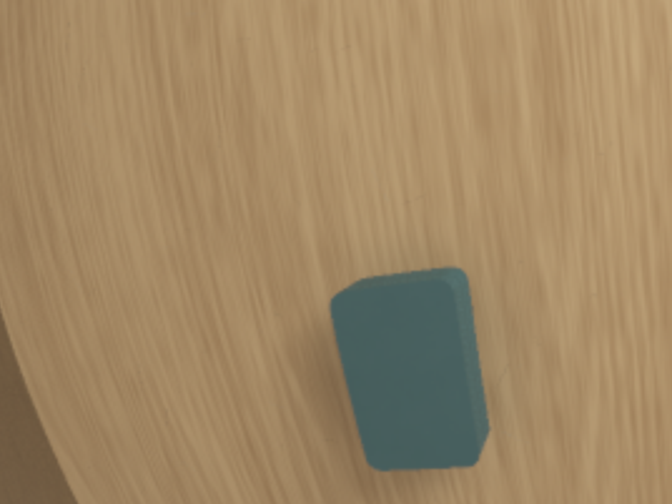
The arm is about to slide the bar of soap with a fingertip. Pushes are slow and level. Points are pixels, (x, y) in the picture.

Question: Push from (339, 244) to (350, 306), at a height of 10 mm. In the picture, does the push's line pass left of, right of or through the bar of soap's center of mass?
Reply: Left of it

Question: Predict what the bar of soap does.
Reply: It slides, and turns counterclockwise by about 5° (seen from above).
